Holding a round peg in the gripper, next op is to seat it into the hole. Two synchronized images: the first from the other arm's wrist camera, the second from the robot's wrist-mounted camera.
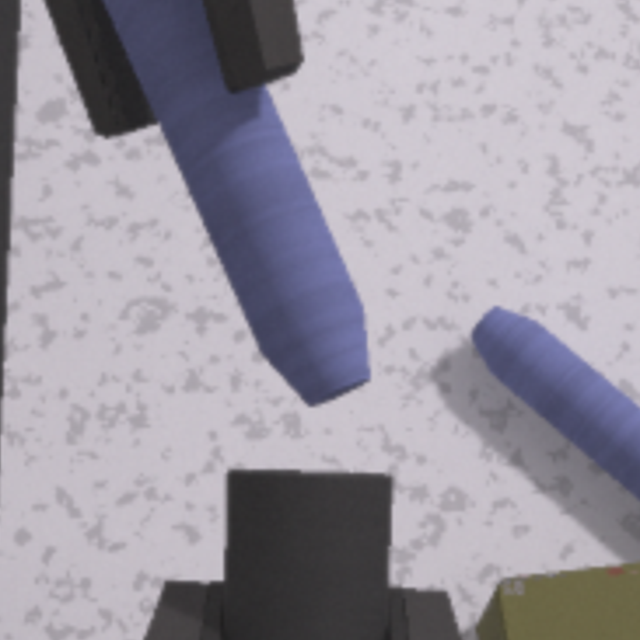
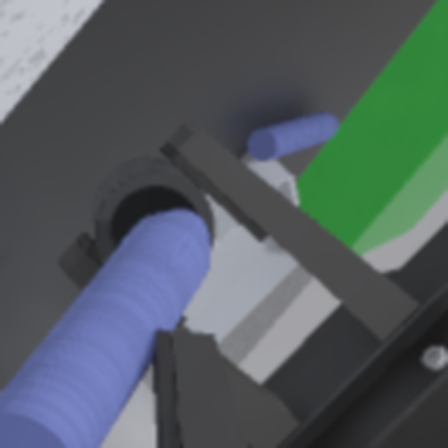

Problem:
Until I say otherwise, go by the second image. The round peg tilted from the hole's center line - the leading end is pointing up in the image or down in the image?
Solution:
up
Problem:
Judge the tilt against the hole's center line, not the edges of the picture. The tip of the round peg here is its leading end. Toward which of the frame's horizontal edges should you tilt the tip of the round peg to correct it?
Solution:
Toward the bottom edge
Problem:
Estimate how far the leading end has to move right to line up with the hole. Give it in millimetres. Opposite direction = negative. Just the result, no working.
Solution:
-3.9
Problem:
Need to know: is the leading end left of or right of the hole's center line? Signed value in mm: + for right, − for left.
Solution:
3.9
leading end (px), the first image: [339, 393]
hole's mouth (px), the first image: [310, 471]
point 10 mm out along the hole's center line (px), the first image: [312, 388]
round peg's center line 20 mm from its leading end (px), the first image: [270, 237]
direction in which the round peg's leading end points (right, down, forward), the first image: [0.41, 0.91, 0.04]
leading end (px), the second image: [183, 233]
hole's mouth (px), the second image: [155, 230]
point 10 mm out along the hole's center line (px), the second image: [159, 239]
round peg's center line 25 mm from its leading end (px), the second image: [133, 303]
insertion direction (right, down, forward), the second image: [0.03, -0.21, 0.98]
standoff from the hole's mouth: 9.5 mm
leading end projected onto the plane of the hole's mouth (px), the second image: [178, 225]
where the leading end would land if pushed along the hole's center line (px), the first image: [337, 473]
